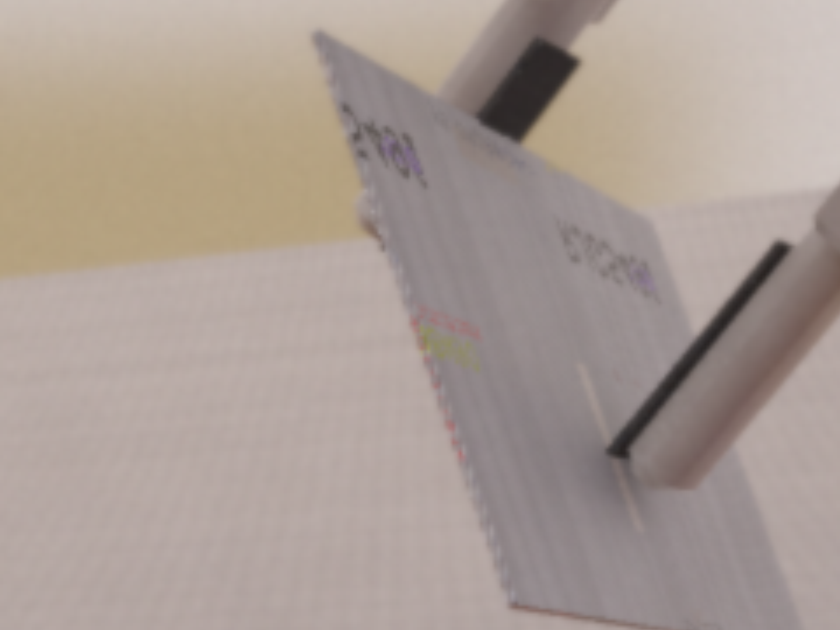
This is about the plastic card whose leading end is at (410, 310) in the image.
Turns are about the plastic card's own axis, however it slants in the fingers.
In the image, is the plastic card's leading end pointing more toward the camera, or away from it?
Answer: Toward
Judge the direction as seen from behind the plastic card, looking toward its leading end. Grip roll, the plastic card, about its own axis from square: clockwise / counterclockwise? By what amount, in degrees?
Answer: Counterclockwise, 27°
